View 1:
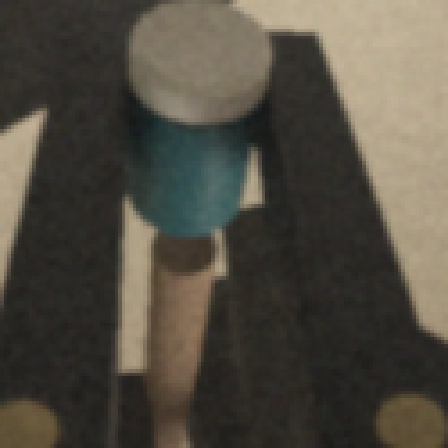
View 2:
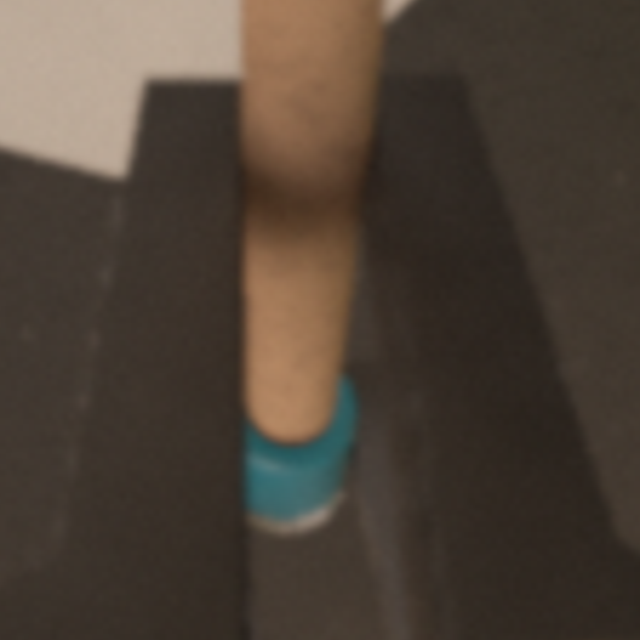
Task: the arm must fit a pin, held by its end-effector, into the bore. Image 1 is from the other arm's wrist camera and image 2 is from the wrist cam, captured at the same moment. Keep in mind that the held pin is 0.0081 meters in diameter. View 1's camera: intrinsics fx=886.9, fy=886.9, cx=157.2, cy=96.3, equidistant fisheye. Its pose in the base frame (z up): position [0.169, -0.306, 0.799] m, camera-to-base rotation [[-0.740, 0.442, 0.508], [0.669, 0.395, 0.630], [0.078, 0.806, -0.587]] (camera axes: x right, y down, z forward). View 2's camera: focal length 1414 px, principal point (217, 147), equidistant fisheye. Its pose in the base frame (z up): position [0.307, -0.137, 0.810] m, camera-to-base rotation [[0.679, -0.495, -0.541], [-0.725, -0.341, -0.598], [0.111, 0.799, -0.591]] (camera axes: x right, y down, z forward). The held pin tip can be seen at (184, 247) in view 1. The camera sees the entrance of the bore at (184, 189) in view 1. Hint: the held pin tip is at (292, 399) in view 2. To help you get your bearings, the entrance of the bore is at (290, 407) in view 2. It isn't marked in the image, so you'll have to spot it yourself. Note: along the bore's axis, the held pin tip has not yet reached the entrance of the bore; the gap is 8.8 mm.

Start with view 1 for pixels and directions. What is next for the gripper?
Move the pin 0.9 mm left and 2.3 mm away from the camera. Then push it straight in.
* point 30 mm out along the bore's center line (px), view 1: (169, 311)
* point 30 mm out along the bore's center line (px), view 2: (300, 281)
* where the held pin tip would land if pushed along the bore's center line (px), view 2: (290, 430)
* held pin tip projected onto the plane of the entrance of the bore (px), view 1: (190, 206)
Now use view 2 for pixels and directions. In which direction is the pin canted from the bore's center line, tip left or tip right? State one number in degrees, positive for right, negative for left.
+1
